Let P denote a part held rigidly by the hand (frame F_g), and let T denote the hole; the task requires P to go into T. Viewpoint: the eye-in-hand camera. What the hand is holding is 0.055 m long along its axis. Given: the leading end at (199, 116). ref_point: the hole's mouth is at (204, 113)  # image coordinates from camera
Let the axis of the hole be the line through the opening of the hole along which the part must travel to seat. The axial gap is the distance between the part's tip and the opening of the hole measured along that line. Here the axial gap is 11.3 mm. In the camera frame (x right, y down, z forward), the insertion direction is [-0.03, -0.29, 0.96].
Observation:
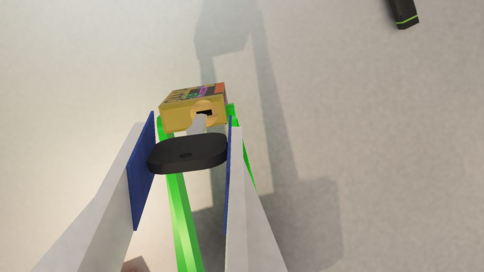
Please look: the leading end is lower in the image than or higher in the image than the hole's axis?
higher
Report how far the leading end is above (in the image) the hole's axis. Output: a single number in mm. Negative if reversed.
1.4
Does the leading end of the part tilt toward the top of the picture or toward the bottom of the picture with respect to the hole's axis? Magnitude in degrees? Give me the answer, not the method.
1.5° up
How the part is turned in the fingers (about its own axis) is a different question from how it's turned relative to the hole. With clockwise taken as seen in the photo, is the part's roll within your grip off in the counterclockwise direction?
Yes
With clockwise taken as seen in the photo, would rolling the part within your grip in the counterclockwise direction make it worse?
Yes
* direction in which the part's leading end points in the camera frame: [-0.03, -0.32, 0.95]
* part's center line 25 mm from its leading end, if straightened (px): (193, 132)
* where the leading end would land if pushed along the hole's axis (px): (201, 110)
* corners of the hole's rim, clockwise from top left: (196, 111), (211, 109), (212, 114), (197, 117)
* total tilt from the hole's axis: 1.5°
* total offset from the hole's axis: 1.8 mm
